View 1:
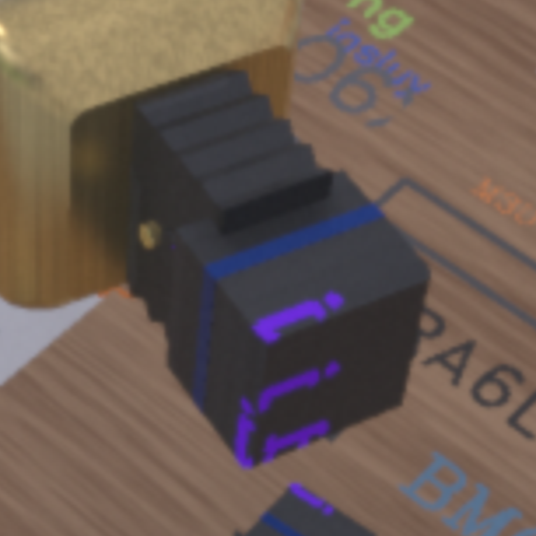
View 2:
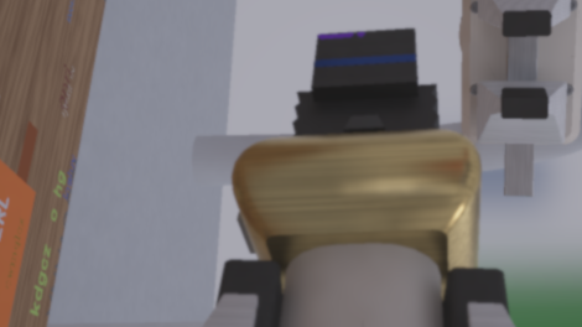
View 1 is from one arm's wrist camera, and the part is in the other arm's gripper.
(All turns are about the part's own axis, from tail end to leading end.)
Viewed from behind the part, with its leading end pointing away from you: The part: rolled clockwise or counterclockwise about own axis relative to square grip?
counterclockwise
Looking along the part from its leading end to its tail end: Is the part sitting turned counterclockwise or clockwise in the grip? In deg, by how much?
clockwise, 6.9 deg
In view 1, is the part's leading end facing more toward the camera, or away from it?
toward
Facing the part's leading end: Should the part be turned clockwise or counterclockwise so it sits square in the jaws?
counterclockwise
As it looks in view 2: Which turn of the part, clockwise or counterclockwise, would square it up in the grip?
clockwise
